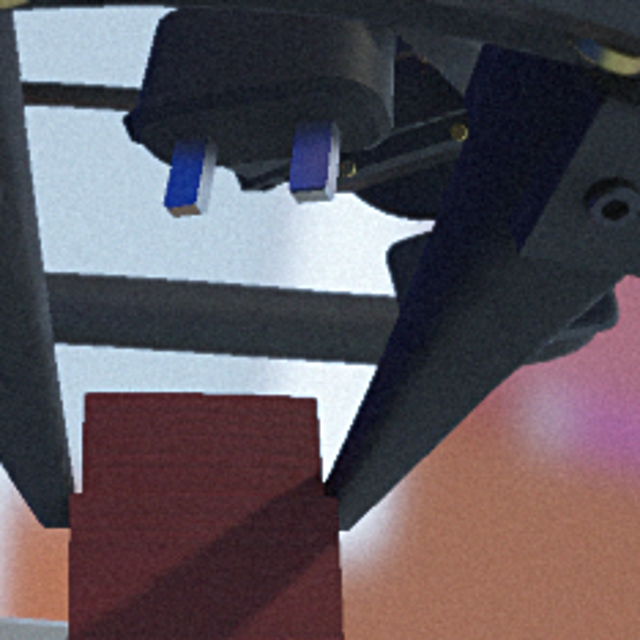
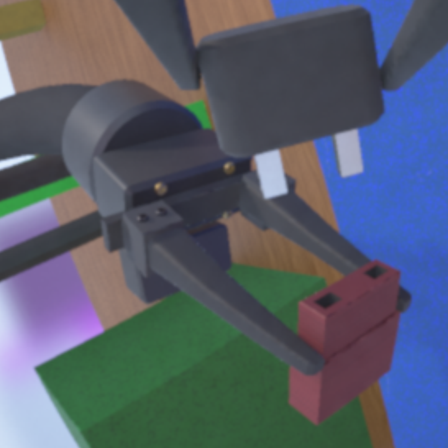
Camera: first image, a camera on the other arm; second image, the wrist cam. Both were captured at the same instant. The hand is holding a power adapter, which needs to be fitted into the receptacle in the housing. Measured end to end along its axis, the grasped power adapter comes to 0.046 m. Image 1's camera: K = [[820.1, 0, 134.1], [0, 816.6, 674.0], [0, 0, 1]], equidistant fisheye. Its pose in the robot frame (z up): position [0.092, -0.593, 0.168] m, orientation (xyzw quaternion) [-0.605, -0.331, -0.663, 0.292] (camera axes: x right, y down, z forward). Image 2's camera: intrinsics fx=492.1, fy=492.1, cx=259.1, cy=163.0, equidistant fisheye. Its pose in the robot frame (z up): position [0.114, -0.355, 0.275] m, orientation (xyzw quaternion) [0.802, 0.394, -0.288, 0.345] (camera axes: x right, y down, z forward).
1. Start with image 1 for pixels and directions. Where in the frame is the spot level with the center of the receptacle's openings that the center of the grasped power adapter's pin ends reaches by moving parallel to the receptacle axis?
(258, 377)

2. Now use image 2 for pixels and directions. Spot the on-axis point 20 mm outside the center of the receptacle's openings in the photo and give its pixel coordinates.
(357, 227)

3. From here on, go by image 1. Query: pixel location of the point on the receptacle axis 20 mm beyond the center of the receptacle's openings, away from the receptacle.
(195, 298)

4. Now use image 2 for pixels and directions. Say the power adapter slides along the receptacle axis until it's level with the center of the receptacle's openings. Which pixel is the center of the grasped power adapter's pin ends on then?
(310, 280)

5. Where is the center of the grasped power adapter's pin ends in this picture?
(313, 183)

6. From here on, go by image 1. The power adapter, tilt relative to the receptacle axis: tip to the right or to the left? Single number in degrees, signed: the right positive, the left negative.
-10.3

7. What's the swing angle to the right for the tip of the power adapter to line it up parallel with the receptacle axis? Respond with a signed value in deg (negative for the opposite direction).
10.3

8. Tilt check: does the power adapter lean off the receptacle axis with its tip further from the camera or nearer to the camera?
Further

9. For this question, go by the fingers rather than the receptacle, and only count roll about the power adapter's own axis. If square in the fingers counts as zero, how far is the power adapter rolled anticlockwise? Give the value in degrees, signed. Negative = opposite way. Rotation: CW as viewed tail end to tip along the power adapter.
8.9

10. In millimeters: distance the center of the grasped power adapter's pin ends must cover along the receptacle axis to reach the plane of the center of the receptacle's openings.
32.4 mm

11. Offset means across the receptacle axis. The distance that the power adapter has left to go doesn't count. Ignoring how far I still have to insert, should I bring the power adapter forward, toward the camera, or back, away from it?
I should bring it back.

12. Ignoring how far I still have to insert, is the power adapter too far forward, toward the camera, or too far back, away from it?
It's too far forward.

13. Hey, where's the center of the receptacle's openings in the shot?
(199, 406)

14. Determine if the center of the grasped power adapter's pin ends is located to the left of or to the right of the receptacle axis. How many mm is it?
Right, 8.9 mm

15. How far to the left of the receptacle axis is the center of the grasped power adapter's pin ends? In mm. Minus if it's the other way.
-8.9

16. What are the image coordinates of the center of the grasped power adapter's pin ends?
(245, 203)

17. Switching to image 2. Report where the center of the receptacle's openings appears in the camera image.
(353, 285)

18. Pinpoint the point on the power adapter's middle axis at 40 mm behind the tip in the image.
(285, 41)

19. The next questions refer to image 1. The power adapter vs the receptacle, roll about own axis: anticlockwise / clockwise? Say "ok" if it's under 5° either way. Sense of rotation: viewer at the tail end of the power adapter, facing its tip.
Clockwise

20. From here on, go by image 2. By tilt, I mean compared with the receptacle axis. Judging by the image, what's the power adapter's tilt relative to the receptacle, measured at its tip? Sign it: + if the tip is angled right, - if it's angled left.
10.5°
